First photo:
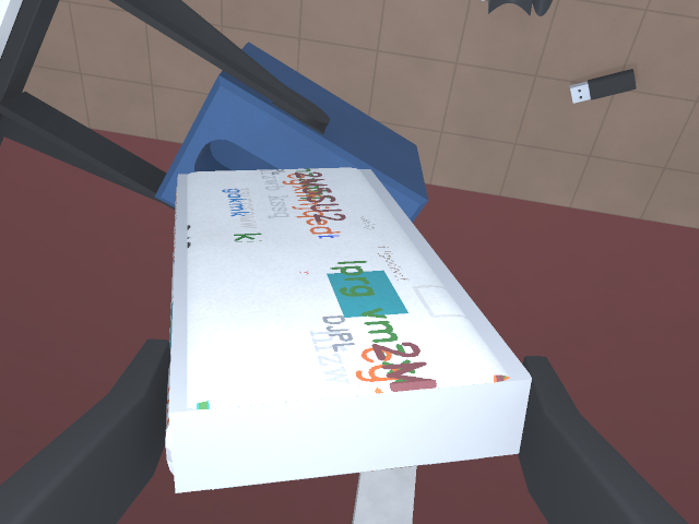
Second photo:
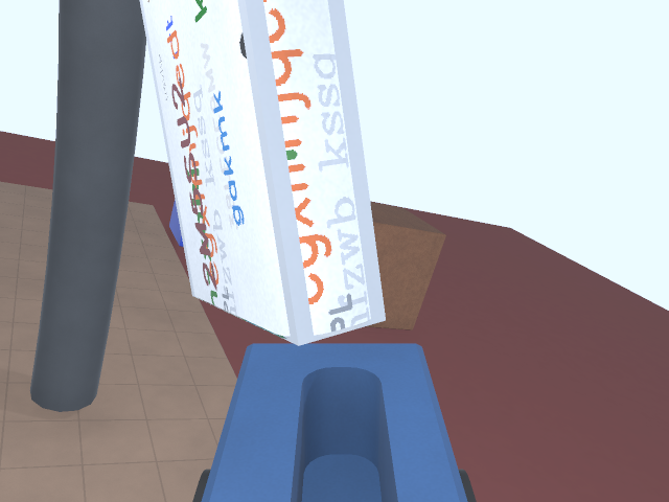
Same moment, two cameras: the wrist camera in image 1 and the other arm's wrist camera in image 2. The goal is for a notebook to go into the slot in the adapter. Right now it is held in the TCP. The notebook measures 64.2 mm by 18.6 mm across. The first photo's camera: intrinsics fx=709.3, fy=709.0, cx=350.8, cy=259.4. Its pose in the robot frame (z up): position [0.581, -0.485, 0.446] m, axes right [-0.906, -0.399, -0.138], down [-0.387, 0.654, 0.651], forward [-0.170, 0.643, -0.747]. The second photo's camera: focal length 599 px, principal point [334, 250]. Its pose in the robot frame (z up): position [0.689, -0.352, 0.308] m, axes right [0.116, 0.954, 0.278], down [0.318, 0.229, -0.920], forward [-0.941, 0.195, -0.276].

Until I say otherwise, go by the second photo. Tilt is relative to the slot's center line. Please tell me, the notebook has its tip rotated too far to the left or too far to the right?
Too far to the right.

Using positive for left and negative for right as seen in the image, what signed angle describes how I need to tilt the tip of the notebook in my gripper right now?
8°

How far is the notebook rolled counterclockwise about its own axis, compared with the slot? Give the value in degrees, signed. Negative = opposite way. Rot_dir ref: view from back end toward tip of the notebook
29

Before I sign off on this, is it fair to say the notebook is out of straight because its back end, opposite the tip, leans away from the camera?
Yes

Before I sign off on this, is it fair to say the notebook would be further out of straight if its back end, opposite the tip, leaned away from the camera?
Yes

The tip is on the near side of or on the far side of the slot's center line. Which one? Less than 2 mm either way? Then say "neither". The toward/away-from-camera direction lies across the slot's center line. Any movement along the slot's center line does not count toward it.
near side

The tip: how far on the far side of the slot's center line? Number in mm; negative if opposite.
-3.6

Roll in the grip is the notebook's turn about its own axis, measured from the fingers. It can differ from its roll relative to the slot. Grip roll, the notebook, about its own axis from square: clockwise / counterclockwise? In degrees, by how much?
0 degrees

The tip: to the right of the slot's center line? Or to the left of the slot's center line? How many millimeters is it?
15.4 mm left

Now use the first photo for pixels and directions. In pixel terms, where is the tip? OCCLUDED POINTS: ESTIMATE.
[275, 195]

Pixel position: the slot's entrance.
[276, 198]

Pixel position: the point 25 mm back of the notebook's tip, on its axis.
[284, 222]

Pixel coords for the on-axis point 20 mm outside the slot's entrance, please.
[270, 218]

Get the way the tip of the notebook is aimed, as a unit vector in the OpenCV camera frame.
[-0.21, -0.41, 0.89]

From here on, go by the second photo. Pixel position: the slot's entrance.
[342, 438]

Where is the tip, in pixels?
[271, 306]

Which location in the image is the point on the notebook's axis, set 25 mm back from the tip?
[252, 187]

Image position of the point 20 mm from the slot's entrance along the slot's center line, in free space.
[343, 363]

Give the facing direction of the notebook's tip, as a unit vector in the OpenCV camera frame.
[0.14, 0.98, 0.14]

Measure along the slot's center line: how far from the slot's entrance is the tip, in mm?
36.0 mm

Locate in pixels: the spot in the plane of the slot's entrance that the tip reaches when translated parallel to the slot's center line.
[276, 450]

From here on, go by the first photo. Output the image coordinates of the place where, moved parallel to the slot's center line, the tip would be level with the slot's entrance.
[286, 161]
